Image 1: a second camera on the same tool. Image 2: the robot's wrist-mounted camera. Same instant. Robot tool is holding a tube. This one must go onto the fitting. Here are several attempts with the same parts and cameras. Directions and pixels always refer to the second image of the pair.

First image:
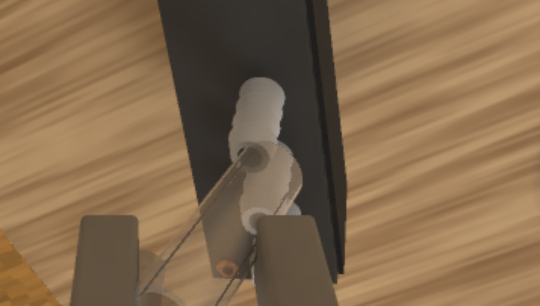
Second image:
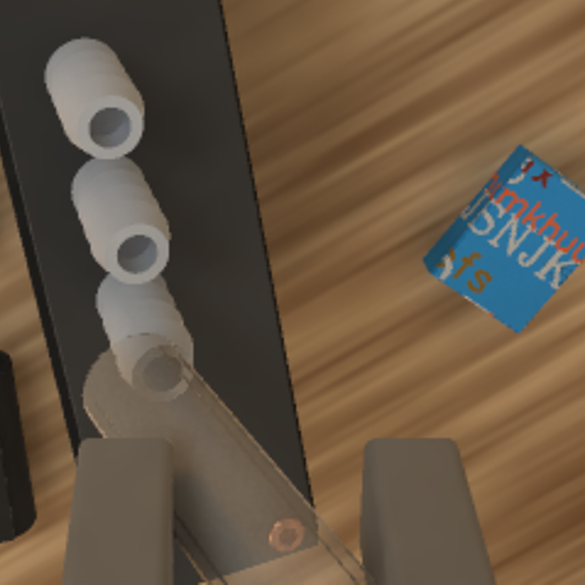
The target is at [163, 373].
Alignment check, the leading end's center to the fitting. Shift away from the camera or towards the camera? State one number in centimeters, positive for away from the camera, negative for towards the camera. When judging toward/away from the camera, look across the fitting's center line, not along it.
+0.25
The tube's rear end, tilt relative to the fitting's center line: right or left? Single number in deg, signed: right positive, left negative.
+12
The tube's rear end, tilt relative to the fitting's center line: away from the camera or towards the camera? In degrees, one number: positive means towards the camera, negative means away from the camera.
-11
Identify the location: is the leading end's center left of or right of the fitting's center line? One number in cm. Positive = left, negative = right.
+0.45
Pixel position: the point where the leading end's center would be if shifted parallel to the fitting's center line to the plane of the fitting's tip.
[128, 371]

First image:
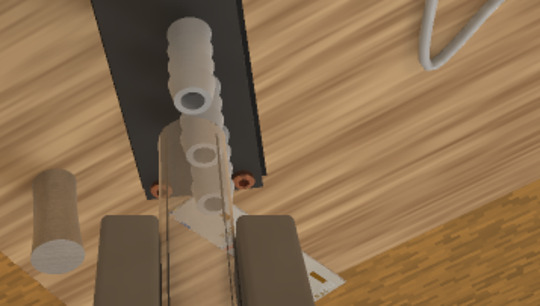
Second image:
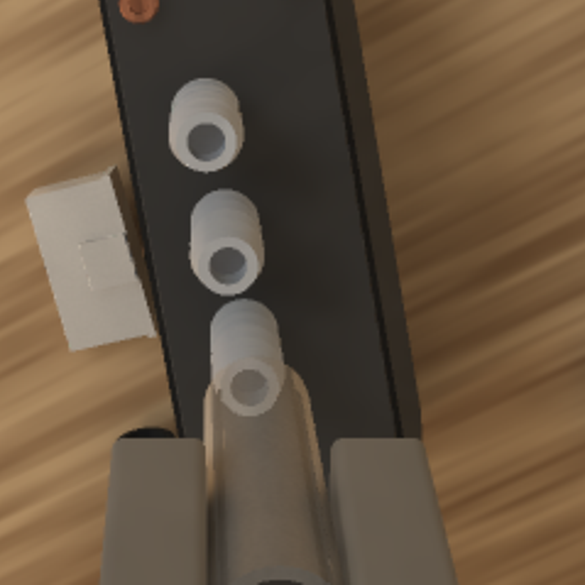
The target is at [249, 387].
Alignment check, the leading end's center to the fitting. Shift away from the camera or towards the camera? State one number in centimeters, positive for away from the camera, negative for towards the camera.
+0.17
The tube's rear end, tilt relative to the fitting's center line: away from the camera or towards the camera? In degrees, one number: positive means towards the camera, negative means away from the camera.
-3
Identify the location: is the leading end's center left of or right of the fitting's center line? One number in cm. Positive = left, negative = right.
-0.08
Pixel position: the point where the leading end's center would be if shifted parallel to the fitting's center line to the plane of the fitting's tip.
[253, 376]

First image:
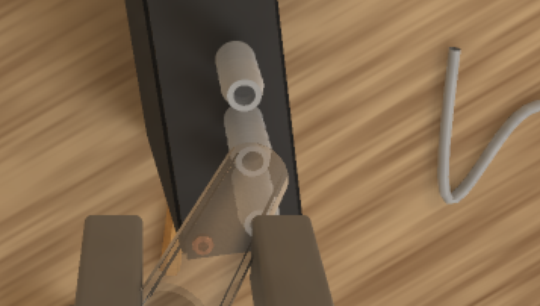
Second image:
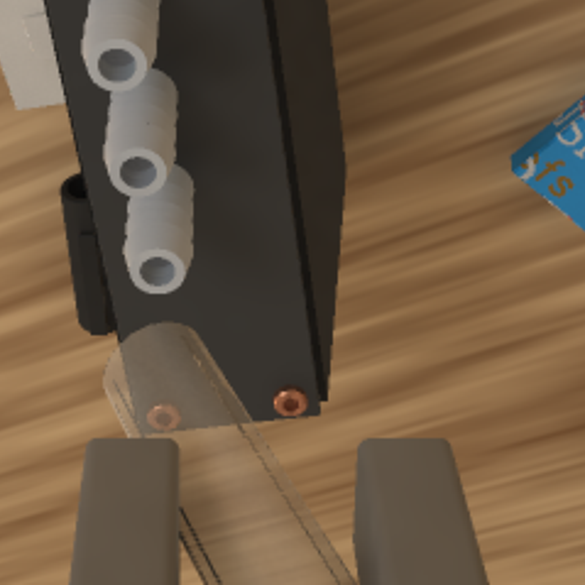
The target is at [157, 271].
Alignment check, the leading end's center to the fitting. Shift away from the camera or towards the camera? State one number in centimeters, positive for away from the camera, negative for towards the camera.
+0.55
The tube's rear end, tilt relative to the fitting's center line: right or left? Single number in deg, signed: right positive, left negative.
+23
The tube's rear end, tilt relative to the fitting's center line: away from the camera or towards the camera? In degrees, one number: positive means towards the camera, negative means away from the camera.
+2
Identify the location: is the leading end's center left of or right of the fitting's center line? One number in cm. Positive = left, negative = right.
-0.01
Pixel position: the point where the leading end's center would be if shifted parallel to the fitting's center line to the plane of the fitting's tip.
[159, 243]

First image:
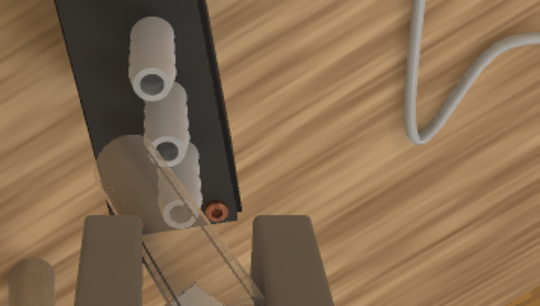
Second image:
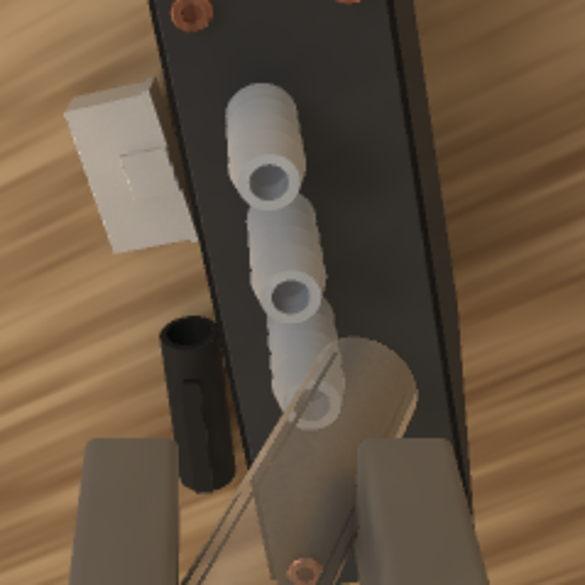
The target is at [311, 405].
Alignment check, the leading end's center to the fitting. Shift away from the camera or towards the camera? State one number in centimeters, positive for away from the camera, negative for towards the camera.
+1.14
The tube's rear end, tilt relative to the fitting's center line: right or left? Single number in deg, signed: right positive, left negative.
-23
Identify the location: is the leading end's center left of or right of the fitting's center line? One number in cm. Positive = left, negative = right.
-0.83
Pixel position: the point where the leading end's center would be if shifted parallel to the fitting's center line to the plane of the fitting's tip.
[355, 333]

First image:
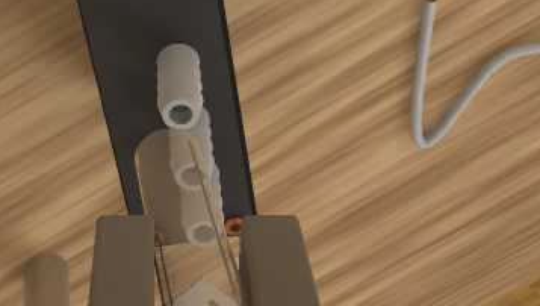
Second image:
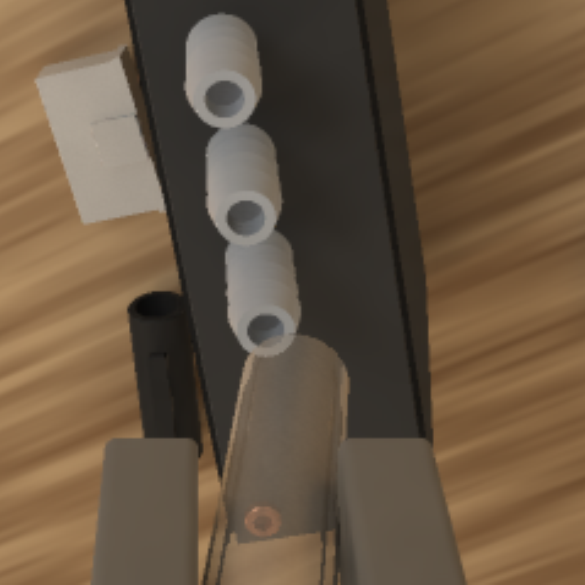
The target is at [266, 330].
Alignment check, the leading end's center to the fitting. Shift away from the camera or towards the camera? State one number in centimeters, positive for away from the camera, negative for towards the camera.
+0.03
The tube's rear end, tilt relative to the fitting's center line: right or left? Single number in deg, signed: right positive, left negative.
-8
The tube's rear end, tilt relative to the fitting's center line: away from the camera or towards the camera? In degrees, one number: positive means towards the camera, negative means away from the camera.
0
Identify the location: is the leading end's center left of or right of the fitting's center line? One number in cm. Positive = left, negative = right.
-0.35
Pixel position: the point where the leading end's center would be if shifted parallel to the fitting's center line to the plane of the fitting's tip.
[288, 326]
